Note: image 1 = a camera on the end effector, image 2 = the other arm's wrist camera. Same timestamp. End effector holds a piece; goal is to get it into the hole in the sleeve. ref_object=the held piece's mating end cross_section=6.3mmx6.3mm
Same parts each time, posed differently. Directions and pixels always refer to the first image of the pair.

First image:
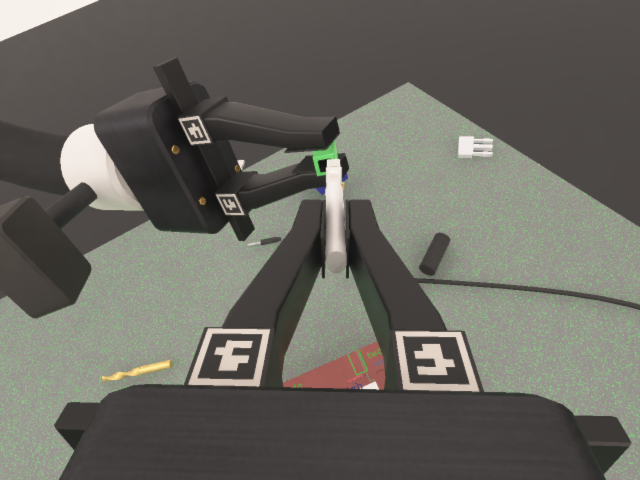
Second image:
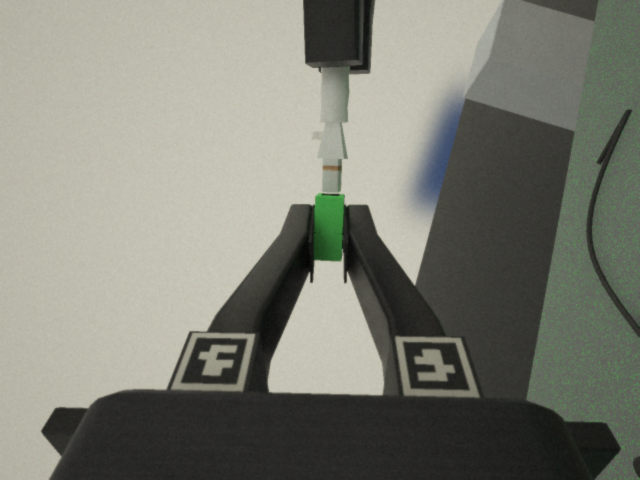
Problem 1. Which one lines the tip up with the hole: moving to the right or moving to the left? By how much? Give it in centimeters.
left, 0.4 cm

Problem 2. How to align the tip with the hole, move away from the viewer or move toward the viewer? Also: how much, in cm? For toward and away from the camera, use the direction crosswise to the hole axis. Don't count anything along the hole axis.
away, 0.1 cm

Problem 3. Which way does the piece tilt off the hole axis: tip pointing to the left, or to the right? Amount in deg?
0.0°

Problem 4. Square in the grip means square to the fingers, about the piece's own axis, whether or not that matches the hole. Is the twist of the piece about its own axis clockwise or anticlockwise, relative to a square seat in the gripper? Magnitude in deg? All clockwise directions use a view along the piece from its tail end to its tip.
0.0°

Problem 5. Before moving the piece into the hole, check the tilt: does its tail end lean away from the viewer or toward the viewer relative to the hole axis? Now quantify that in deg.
0.0°

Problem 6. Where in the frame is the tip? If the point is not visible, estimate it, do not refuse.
[333, 164]

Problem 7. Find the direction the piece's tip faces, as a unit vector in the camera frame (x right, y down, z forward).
[0.02, -0.61, 0.79]

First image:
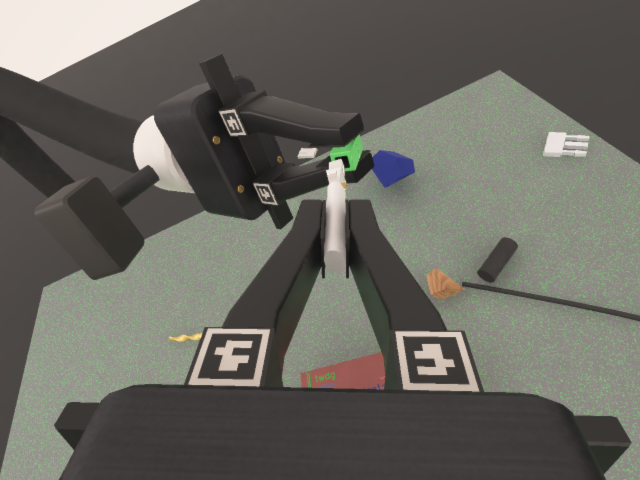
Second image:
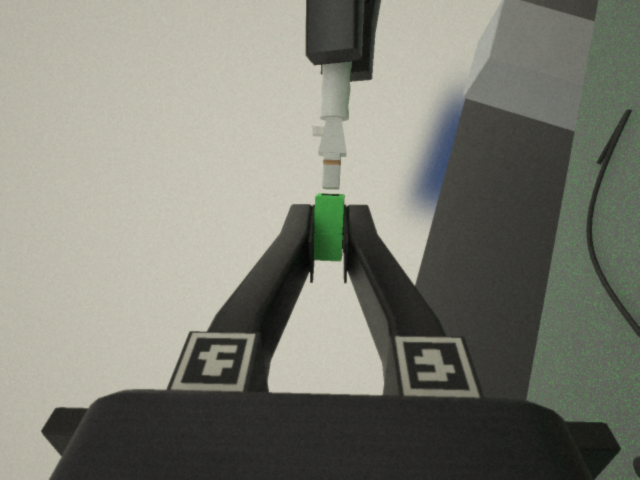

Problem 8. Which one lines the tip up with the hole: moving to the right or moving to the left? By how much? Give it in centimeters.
right, 0.2 cm

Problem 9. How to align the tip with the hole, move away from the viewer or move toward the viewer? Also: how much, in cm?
toward, 0.1 cm

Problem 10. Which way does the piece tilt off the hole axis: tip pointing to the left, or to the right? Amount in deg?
left, 9.9°

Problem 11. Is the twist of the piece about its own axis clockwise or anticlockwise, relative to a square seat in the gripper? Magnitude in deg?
anticlockwise, 15.9°

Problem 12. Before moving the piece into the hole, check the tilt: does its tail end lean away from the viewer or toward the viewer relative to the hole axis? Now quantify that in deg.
toward, 6.8°

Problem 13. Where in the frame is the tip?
[337, 166]

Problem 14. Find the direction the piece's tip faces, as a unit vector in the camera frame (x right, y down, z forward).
[0.05, -0.60, 0.80]

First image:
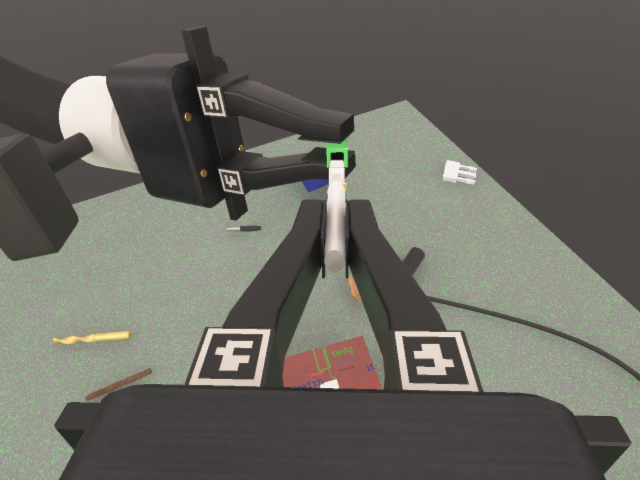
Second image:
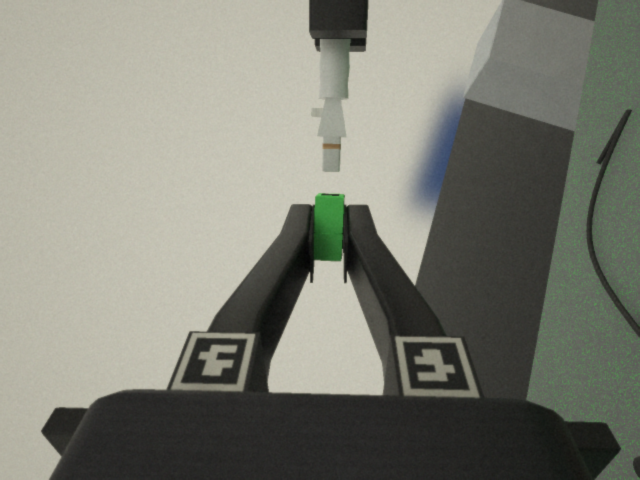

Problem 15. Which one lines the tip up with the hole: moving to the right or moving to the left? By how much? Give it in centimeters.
0.0 cm

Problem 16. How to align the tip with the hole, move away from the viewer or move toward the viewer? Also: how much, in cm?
0.0 cm

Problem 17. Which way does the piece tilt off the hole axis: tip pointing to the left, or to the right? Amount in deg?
0.0°

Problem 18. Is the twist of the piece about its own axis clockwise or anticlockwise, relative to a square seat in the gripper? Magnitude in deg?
0.0°

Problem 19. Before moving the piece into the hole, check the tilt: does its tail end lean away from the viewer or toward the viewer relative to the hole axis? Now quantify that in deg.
0.0°

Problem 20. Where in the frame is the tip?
[337, 166]

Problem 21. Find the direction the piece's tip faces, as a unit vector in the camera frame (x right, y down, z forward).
[0.05, -0.60, 0.80]

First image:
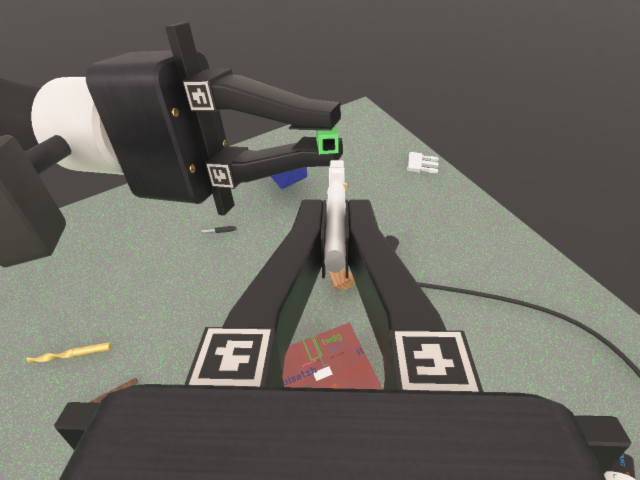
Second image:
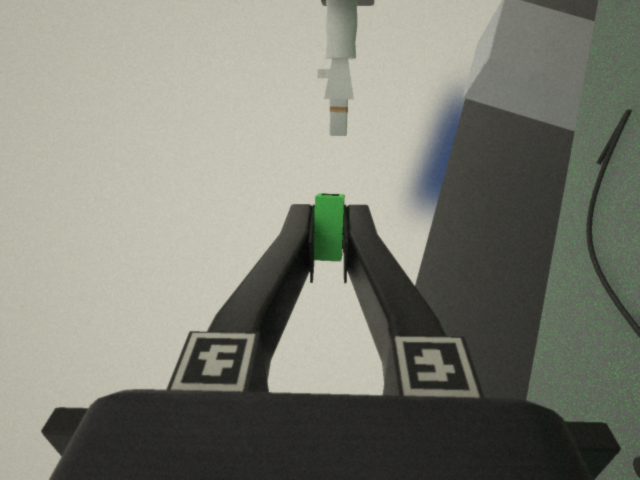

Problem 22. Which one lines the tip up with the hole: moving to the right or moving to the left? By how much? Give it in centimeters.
left, 0.1 cm

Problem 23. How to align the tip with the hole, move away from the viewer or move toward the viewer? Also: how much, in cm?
toward, 0.2 cm

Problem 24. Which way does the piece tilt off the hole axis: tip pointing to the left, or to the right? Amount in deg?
right, 7.0°

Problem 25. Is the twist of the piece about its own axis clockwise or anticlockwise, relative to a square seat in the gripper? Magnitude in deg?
0.0°

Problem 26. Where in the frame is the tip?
[337, 166]

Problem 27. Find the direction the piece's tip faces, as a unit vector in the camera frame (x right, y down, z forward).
[0.05, -0.60, 0.80]
